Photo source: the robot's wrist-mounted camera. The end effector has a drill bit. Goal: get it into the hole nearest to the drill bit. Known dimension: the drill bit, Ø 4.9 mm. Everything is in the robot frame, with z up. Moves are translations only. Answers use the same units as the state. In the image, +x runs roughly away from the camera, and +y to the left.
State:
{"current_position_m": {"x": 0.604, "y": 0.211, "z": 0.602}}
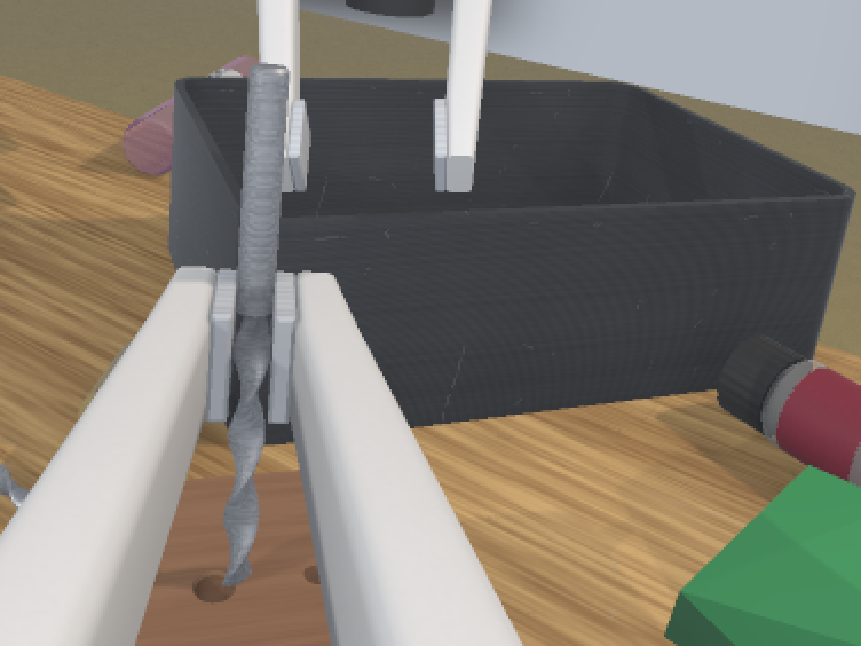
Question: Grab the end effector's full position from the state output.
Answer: {"x": 0.604, "y": 0.211, "z": 0.602}

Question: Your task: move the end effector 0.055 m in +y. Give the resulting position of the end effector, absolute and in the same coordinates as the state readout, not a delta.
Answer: {"x": 0.604, "y": 0.266, "z": 0.602}

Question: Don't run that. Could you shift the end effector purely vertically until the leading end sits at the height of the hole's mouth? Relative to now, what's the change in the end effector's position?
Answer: {"x": 0.000, "y": 0.000, "z": 0.000}
